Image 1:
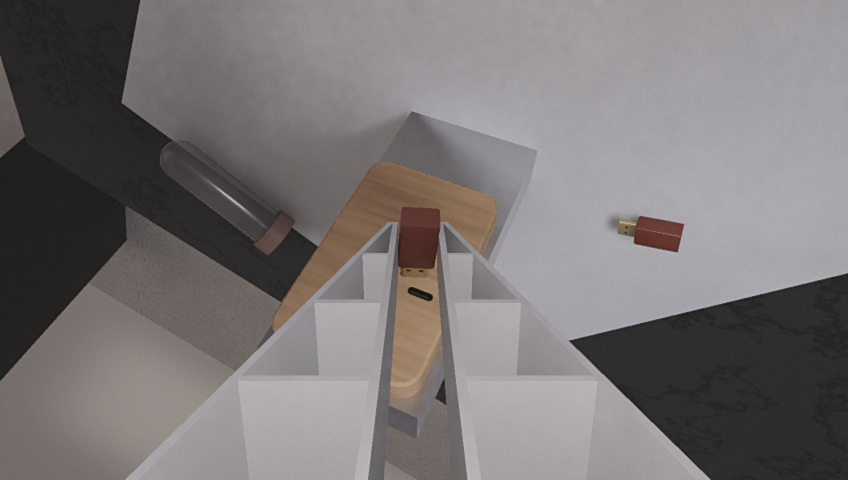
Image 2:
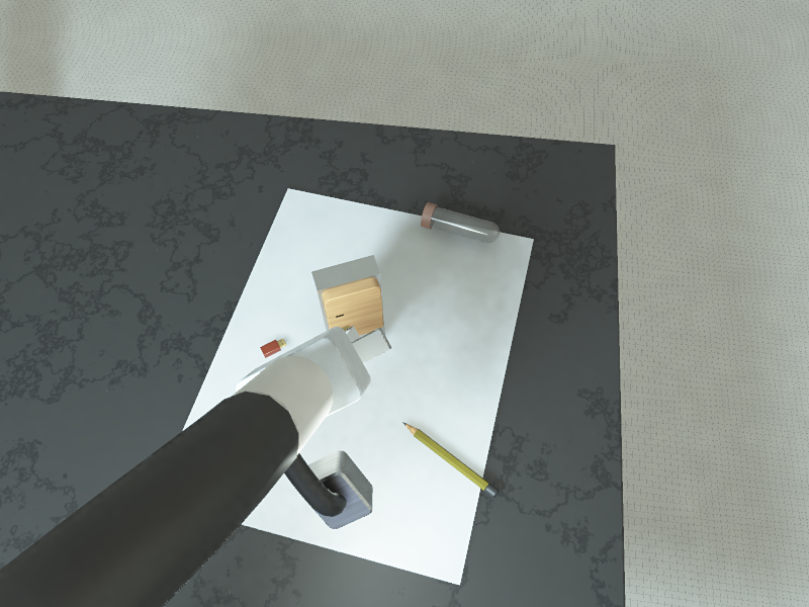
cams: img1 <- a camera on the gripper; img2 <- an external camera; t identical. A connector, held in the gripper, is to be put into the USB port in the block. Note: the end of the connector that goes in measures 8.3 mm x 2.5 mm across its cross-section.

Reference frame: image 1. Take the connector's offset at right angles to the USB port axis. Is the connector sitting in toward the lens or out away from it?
in
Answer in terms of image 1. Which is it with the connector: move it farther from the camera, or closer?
Move it farther from the camera, 1 mm.
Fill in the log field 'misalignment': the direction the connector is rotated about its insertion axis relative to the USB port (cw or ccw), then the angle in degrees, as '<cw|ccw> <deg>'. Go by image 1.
ccw 24
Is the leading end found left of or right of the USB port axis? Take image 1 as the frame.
Left
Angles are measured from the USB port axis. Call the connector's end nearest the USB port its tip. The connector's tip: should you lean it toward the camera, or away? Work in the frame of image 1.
away
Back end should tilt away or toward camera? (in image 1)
toward
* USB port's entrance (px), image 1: (420, 293)
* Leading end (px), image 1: (414, 274)
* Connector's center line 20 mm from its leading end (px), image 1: (419, 227)
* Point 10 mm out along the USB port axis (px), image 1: (420, 277)
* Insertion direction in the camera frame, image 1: [-0.01, 0.58, 0.81]
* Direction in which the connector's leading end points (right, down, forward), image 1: [-0.08, 0.68, 0.73]
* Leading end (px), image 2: (345, 326)
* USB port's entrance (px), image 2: (339, 315)
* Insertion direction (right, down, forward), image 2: [-0.30, -0.83, 0.47]
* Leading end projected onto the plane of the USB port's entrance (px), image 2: (341, 314)
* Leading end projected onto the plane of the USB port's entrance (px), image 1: (414, 296)
